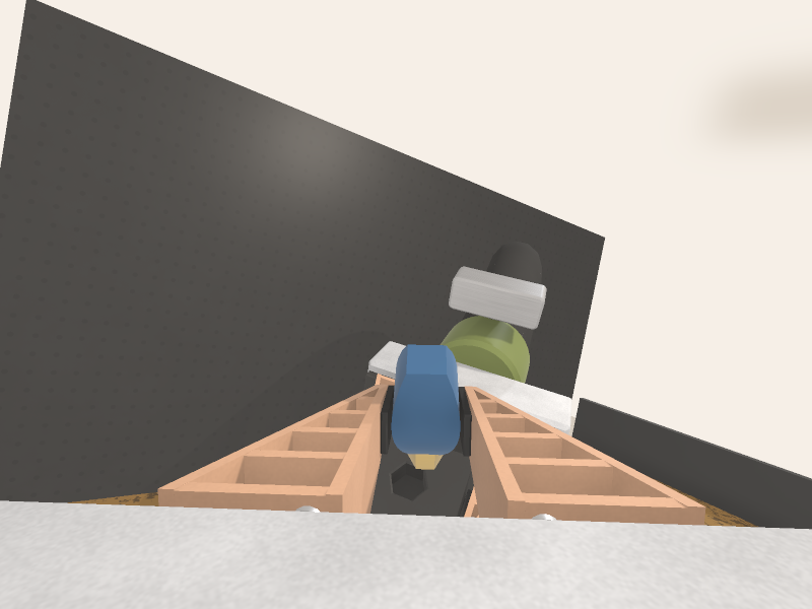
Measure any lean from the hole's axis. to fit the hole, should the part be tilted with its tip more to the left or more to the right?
left
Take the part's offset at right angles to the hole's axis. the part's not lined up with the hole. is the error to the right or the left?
to the right
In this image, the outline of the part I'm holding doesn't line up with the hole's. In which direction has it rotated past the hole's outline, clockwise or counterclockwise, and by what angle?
Counterclockwise, 19.5°.
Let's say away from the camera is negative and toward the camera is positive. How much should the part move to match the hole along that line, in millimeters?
+1.7 mm
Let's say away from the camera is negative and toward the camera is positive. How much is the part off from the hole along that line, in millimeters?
-1.7 mm
